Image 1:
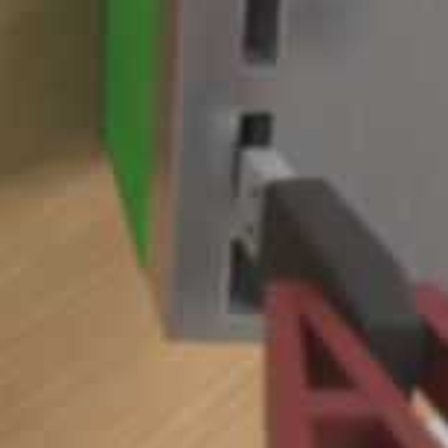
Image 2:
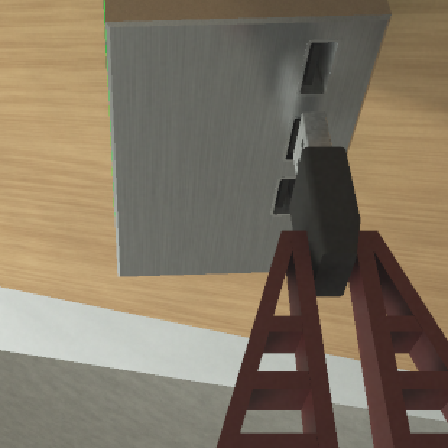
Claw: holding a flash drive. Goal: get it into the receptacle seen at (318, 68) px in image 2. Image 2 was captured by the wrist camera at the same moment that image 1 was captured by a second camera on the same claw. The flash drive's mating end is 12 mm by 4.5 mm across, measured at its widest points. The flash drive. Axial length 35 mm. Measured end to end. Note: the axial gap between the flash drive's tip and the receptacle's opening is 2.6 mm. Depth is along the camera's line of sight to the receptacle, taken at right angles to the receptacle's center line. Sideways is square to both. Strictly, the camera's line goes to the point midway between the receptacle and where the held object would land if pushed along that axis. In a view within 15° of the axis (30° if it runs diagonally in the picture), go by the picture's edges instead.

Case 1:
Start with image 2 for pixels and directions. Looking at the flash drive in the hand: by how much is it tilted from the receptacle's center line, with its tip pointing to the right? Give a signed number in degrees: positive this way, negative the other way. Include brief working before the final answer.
Tip at [308, 134]
30 mm back along its center line: [329, 252]
If it were straight, that would be at [335, 260]
The difference has a component of 4.1 px to the left
At about 5.88 px/mm, that's 4.1 / 5.88 = 0.7 mm
Its tail end leans asin(0.7 / 30) = 1° that way, so its tip points to the right
Answer: 1

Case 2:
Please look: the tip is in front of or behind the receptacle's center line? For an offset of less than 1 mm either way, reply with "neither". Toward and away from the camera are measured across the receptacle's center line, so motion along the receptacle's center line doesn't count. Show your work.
Image 2: tip at [308, 134], receptacle at [318, 68]
Image 1: tip at [254, 189], receptacle at [245, 276]
Let g be the gap along the axis, d the offset away from image 2's camera, and s the offset to the right in image 2
s ≈ -4.4 mm
In image 2 it looks 11.8 mm out along the axis: 0.7 g + 0.72 d + 0.01 s = 11.8
In image 1 it looks -9.3 mm out along the axis: 0.56 g - 0.82 d - 0.14 s = -9.3
Solving: g = 2.6 mm, d = 13.9 mm
Answer: behind

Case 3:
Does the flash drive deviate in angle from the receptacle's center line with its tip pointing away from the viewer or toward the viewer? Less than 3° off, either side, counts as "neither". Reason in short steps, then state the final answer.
Tip at [308, 134]
30 mm back along its center line: [329, 252]
If it were straight, that would be at [335, 260]
The difference has a component of 8.0 px toward the viewer
At about 3.1 px/mm, that's 8.0 / 3.1 = 2.6 mm
Its tail end leans asin(2.6 / 30) = 5° that way, so its tip points away from the viewer
Answer: away

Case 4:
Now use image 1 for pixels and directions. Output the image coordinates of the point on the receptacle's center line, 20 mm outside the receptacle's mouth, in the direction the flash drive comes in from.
[294, 371]

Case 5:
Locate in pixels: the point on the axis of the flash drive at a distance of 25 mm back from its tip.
[337, 310]

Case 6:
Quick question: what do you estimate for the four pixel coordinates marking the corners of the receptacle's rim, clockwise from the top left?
[230, 236], [265, 237], [259, 316], [225, 315]

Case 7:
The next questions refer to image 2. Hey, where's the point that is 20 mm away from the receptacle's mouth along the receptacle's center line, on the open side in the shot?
[337, 150]

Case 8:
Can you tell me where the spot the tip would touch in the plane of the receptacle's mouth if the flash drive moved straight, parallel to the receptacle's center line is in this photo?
[306, 124]

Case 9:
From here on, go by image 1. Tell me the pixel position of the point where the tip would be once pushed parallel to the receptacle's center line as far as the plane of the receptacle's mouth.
[248, 181]
